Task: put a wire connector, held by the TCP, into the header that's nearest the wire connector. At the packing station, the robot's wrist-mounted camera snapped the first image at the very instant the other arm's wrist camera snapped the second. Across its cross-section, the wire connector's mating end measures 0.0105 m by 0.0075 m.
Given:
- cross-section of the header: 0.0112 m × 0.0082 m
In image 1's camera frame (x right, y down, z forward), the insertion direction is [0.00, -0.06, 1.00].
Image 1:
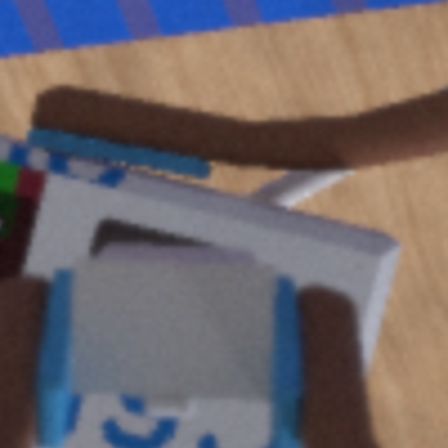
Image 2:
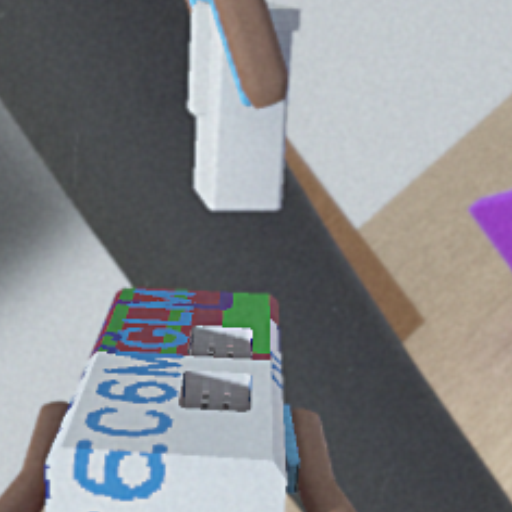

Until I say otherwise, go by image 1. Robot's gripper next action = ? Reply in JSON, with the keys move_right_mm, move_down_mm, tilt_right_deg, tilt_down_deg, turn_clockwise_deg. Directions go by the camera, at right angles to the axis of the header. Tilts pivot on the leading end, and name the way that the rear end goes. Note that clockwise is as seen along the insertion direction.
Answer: {"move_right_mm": -1.9, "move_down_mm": 0.7, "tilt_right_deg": 1, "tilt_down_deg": 0, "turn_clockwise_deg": 12}
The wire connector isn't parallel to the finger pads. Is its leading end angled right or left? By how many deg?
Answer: Right, 1 degree
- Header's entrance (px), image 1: [154, 282]
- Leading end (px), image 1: [176, 300]
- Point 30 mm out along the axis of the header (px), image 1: [147, 320]
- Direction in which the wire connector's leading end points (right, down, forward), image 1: [0.01, -0.05, 1.00]
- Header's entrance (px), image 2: [216, 390]
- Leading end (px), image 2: [236, 199]
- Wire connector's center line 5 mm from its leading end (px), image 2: [238, 152]
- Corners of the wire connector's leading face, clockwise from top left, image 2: [193, 189], [260, 189], [282, 211], [209, 211]
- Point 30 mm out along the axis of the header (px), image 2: [229, 129]
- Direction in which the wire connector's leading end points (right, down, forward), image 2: [-0.03, 0.93, 0.37]
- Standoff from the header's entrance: 22.9 mm
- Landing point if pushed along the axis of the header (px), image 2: [225, 396]
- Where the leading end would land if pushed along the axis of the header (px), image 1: [178, 273]
